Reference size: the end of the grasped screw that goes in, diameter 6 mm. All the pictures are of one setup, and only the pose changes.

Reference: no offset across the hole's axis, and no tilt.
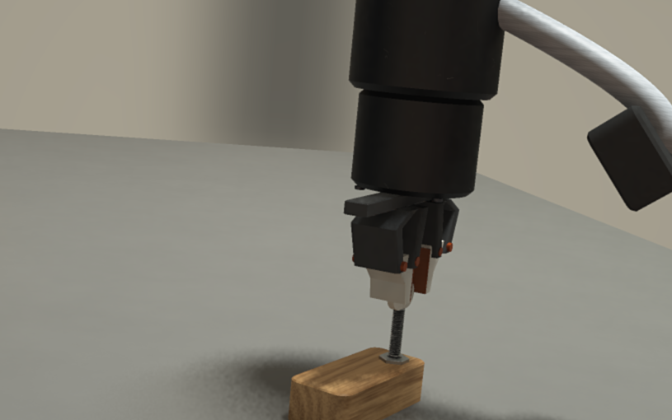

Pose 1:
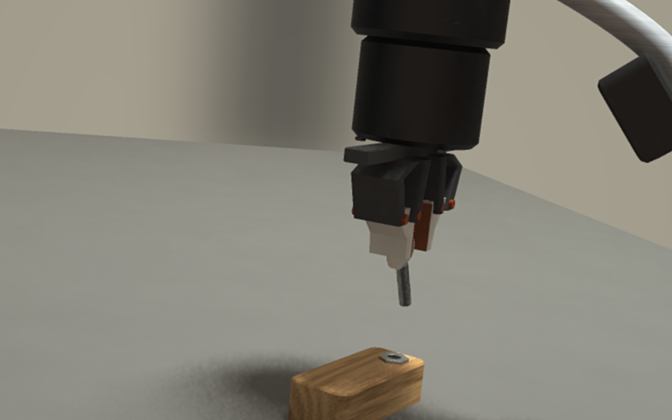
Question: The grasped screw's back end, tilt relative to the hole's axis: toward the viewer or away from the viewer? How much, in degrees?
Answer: toward, 22.4°

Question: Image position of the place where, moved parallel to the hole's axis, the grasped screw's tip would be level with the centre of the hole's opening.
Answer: (399, 357)
